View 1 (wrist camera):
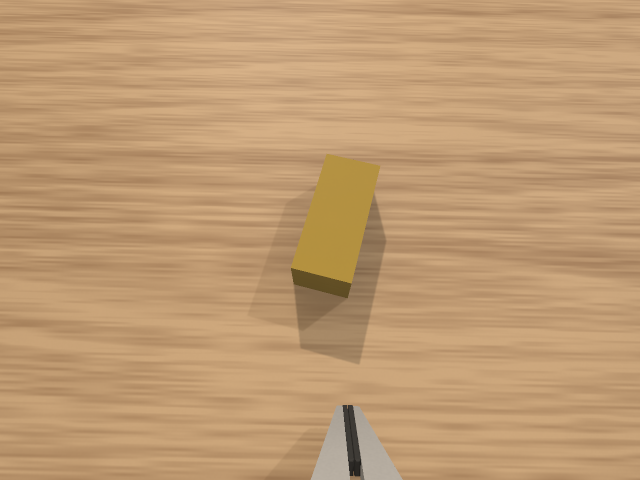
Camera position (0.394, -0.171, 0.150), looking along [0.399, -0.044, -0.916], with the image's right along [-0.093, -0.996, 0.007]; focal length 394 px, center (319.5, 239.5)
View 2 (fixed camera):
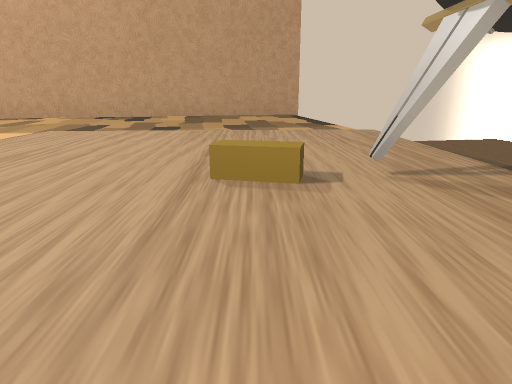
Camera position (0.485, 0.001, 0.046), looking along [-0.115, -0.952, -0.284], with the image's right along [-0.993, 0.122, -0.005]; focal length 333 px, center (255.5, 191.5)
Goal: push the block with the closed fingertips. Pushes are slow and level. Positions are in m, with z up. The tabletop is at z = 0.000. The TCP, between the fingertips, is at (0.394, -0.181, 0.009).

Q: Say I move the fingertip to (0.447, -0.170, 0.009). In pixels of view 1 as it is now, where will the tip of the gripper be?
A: (303, 262)

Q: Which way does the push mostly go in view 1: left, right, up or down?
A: up

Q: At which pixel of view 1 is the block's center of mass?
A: (337, 225)

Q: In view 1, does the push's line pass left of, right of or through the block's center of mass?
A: Left of it

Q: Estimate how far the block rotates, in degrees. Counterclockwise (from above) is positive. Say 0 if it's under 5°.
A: -11
